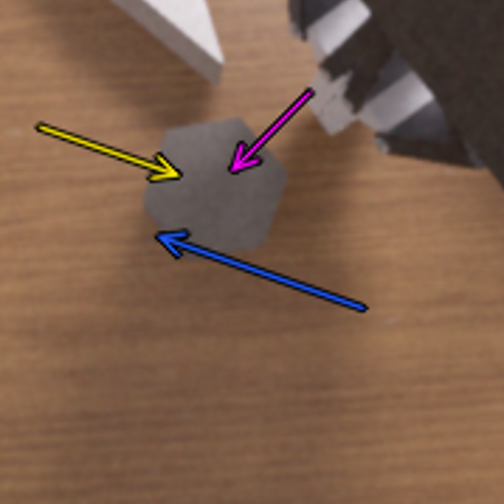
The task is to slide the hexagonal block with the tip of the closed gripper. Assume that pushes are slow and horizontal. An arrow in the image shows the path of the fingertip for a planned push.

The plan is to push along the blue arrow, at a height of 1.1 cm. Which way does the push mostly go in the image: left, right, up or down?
left

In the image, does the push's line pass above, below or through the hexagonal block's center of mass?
Below it

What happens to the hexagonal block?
It slides, and turns clockwise by about 55° (seen from above).
